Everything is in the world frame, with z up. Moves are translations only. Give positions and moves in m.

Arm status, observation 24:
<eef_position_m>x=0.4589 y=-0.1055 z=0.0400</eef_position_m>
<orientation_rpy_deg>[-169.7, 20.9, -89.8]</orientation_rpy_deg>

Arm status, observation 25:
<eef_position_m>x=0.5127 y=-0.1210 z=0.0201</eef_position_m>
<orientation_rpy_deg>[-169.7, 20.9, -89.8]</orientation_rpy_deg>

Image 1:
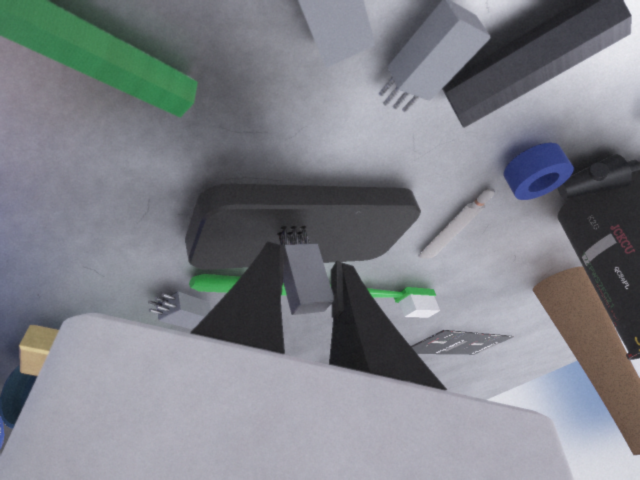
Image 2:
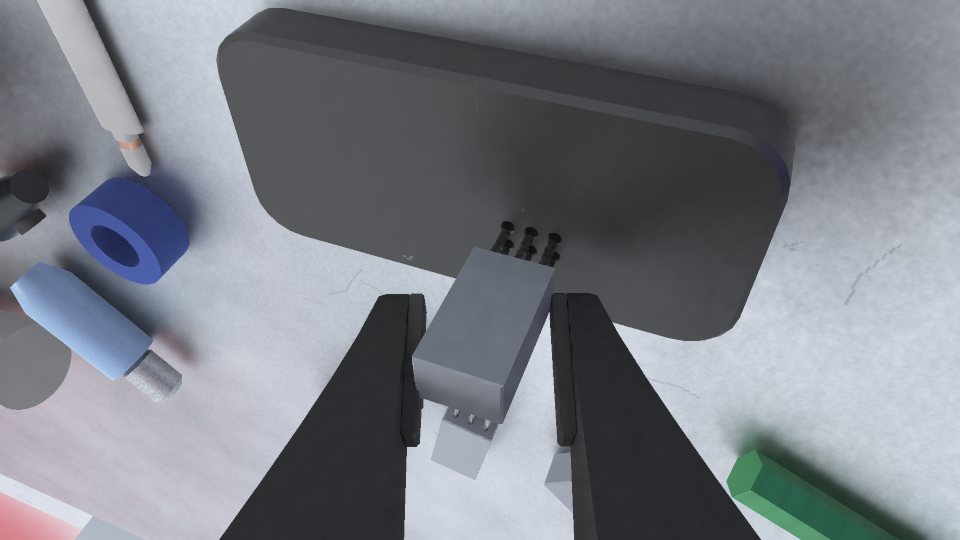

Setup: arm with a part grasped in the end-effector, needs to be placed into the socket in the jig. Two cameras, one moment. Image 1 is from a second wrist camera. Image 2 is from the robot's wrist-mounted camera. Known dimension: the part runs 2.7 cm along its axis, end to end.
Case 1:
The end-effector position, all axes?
x=0.5127 y=-0.1210 z=0.0201

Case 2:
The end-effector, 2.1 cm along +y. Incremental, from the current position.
x=0.0000 y=0.0210 z=0.0000

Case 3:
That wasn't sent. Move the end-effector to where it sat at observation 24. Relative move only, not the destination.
x=-0.0538 y=0.0155 z=0.0199
